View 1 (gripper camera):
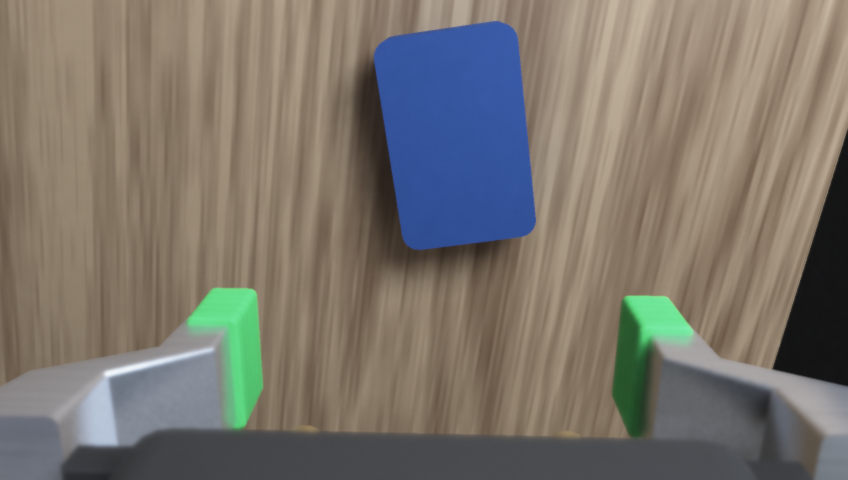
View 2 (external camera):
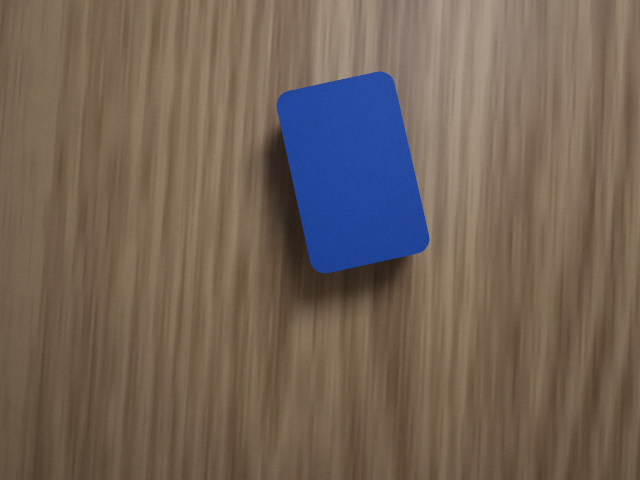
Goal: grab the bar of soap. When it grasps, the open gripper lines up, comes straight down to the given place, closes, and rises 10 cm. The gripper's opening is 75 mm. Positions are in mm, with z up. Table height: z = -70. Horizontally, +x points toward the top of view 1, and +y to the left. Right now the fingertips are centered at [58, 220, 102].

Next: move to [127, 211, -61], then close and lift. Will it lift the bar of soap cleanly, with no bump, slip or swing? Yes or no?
No
